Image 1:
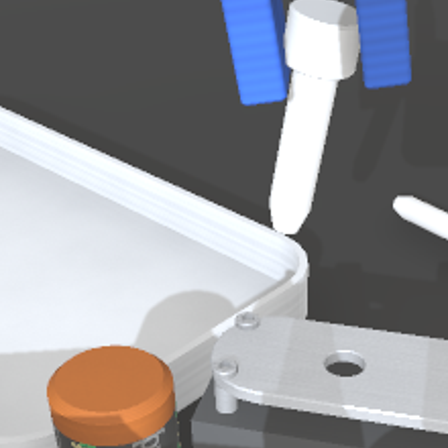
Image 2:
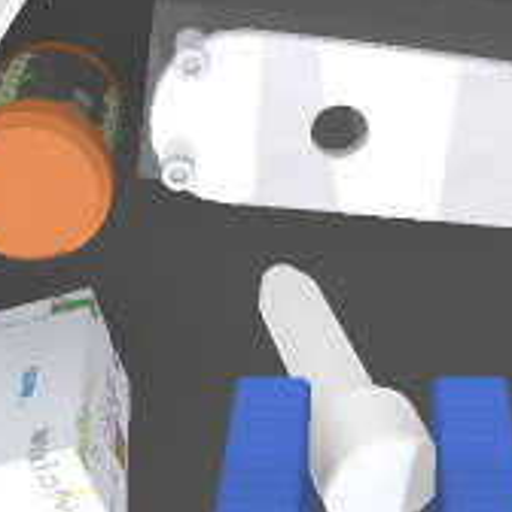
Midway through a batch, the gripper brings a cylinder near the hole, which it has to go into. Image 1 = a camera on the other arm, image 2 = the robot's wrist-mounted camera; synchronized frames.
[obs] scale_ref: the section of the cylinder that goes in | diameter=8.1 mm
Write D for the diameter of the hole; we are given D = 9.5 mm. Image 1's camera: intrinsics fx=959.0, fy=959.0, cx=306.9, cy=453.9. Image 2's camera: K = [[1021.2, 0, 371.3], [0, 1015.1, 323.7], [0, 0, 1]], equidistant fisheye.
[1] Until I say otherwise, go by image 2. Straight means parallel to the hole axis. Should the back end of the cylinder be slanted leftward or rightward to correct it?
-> It should be slanted leftward.
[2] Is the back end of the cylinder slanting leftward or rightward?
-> It slants rightward.
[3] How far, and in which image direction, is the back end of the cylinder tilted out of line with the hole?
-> 9° to the right
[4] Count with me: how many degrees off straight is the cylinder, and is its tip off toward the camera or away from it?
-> 2 degrees, toward the camera.
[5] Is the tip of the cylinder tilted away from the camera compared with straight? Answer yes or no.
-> no
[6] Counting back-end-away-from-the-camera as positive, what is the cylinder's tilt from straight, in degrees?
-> 2 degrees
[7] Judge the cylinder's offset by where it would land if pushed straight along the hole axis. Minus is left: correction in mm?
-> 14.1 mm
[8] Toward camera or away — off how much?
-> 2.2 mm away from the camera.
